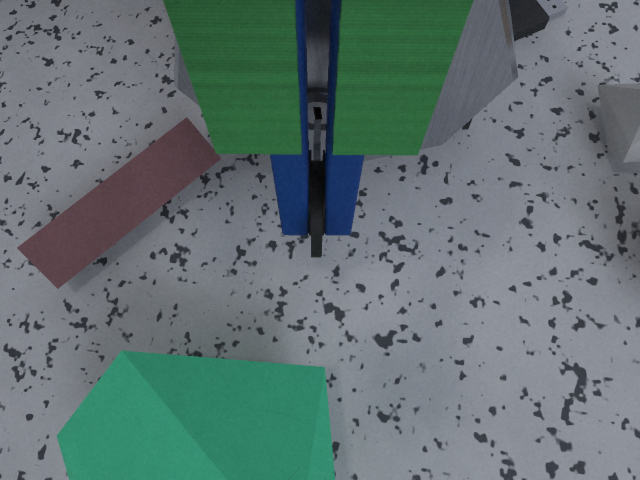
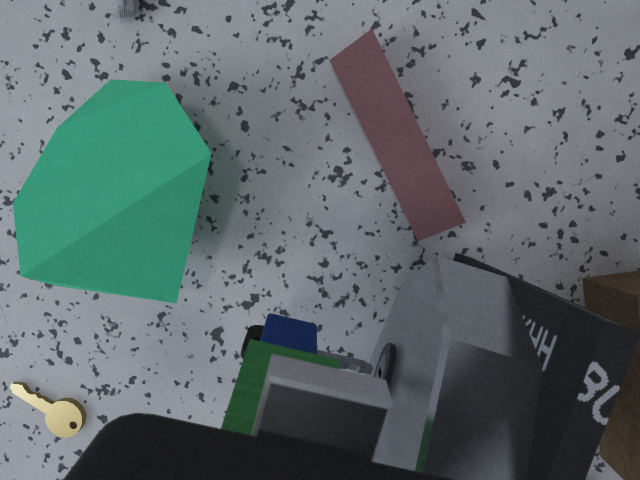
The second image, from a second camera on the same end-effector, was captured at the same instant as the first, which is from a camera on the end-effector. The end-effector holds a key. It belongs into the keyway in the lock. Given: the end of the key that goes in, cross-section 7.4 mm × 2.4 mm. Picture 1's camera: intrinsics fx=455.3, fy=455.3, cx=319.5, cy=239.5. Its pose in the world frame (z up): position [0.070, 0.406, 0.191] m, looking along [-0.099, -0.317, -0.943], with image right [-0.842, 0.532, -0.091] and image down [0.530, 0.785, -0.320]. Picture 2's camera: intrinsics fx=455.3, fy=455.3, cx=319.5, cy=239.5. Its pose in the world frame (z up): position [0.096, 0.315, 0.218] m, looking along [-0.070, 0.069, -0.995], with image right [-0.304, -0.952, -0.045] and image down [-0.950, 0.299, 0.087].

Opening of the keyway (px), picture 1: (317, 113)
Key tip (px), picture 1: (317, 121)
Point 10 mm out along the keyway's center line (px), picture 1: (316, 138)
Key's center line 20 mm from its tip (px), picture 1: (317, 170)
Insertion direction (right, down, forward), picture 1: [0.04, -0.95, 0.32]
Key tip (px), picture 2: (371, 369)
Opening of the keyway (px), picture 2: (380, 372)
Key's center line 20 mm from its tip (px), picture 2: (318, 357)
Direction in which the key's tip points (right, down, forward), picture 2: [0.97, 0.24, 0.07]
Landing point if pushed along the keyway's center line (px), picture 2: (380, 372)
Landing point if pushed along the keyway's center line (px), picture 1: (317, 113)

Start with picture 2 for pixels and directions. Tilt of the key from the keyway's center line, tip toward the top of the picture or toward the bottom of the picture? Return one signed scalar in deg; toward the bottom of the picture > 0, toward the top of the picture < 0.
-4

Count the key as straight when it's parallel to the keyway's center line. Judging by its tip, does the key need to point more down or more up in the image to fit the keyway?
down

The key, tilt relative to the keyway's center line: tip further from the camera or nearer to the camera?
Further

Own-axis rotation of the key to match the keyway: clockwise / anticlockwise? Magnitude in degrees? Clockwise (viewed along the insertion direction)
6 deg anticlockwise

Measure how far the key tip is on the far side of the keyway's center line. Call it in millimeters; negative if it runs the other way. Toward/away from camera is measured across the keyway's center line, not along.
0.0
